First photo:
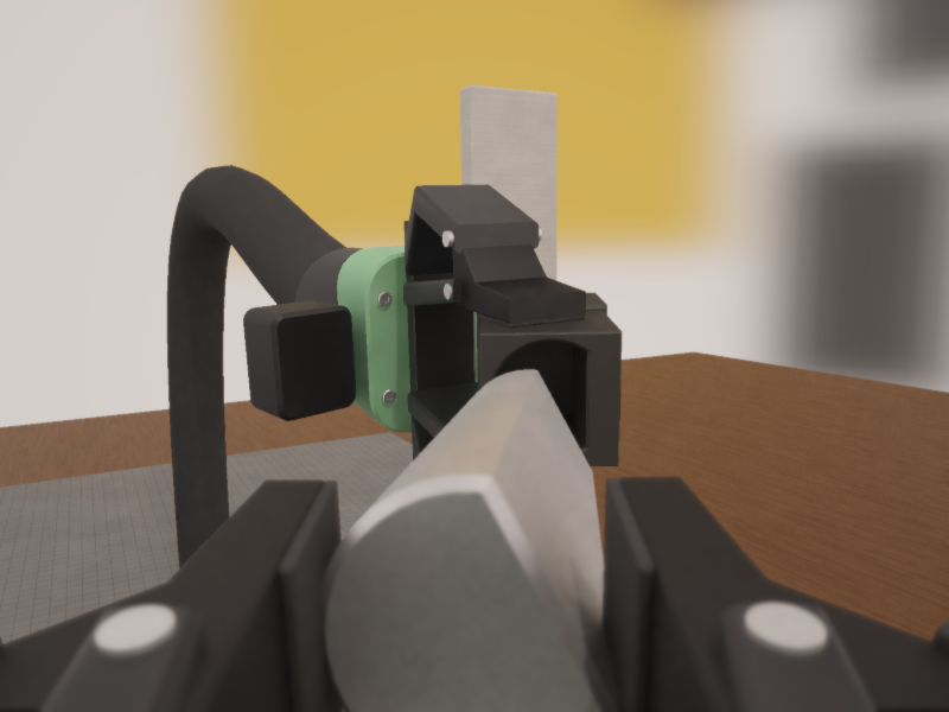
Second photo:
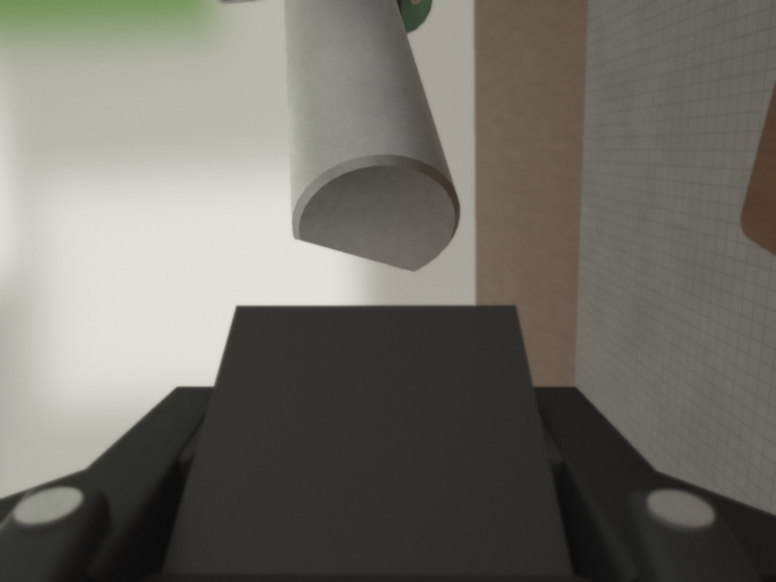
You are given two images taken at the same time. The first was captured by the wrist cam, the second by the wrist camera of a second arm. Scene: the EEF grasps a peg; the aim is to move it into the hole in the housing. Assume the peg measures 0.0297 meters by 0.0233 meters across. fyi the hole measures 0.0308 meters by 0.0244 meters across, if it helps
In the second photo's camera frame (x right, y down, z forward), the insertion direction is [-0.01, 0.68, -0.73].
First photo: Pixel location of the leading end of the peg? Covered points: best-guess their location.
[529, 438]
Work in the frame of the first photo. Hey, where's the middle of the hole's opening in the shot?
[550, 401]
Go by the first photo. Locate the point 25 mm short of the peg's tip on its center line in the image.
[522, 465]
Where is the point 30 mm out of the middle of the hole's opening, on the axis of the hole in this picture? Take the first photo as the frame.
[561, 441]
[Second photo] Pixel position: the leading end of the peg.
[377, 229]
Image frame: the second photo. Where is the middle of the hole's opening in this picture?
[378, 389]
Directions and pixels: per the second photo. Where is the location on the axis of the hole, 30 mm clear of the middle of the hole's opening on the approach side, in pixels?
[381, 257]
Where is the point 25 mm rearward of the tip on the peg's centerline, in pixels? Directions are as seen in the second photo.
[363, 144]
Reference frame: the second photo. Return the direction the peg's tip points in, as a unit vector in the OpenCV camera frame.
[0.13, 0.75, -0.65]
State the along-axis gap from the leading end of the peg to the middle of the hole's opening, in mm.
30
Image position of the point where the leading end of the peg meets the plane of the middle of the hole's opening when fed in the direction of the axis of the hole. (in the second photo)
[373, 358]
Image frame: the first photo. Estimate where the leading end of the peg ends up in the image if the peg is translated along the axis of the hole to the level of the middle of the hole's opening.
[523, 399]
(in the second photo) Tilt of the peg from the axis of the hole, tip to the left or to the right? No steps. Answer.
Right
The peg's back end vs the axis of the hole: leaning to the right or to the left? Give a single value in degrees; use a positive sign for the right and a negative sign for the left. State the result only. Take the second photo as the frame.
-8
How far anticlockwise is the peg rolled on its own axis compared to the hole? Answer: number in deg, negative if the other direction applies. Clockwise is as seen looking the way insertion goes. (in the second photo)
28
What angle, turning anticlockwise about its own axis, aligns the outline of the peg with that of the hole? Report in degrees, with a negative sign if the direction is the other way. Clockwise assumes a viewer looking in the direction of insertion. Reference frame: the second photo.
-28
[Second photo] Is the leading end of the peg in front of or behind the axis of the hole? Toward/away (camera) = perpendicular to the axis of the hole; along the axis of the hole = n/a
In front
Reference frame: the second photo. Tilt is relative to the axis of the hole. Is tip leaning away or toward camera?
away
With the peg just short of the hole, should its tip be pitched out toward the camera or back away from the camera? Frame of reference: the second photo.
Out toward the camera
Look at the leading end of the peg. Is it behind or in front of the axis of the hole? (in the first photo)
In front
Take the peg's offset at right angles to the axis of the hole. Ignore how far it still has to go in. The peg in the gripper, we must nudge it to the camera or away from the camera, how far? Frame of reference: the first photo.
Away from the camera, 2 mm.
